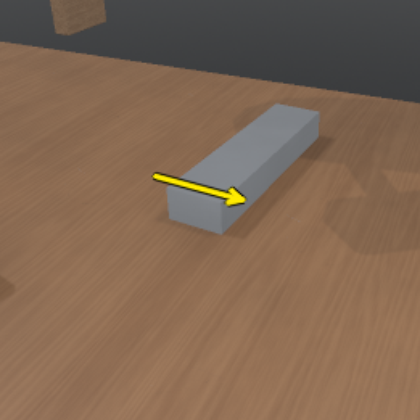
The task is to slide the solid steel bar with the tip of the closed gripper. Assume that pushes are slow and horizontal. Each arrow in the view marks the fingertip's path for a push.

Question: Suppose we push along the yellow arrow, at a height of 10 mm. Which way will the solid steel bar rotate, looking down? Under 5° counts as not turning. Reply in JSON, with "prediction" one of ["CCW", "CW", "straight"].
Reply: {"prediction": "CCW"}
